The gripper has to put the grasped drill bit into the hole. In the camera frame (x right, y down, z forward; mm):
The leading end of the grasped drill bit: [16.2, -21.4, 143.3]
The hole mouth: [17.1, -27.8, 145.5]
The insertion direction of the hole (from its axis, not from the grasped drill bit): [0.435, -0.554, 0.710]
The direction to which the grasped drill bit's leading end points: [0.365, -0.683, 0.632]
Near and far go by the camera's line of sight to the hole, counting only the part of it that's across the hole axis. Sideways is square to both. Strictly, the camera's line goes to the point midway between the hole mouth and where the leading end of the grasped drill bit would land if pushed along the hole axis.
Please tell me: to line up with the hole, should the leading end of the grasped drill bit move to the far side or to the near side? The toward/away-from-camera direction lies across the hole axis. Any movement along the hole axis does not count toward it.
Near side
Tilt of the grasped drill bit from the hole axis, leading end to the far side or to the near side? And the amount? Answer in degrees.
5 degrees to the near side
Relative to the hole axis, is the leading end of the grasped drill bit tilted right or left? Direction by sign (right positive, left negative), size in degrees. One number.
-8
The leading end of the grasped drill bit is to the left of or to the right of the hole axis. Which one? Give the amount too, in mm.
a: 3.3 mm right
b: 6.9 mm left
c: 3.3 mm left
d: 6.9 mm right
a
